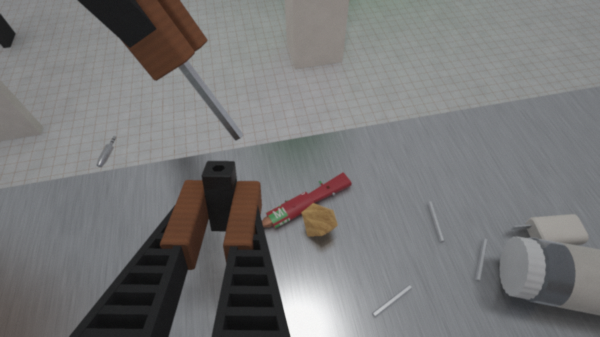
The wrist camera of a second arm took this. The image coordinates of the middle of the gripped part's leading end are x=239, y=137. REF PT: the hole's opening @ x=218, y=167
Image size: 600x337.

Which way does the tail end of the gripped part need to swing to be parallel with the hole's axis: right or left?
Right
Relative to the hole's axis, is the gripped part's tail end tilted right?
No
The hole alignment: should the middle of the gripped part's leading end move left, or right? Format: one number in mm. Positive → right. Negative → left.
-9
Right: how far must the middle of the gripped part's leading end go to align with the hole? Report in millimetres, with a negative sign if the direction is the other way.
-9
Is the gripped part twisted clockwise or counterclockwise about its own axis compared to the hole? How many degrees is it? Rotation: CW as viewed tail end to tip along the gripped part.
Unclear from this view: probably between 9° clockwise and 25° counterclockwise. A closer look or another angle would help.
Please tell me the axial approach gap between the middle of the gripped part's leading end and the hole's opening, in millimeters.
6
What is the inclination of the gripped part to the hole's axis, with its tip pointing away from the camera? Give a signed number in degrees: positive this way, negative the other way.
-10
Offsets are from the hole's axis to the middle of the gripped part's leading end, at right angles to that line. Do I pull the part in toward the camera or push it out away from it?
Pull it in toward the camera, 10 mm.
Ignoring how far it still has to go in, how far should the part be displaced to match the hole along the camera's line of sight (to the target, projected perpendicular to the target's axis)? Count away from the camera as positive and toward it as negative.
-10 mm
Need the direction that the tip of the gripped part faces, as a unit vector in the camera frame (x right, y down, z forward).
[0.51, 0.73, 0.47]
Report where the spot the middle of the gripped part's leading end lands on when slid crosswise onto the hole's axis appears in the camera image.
x=216, y=154
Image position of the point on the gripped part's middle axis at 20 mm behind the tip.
x=205, y=93
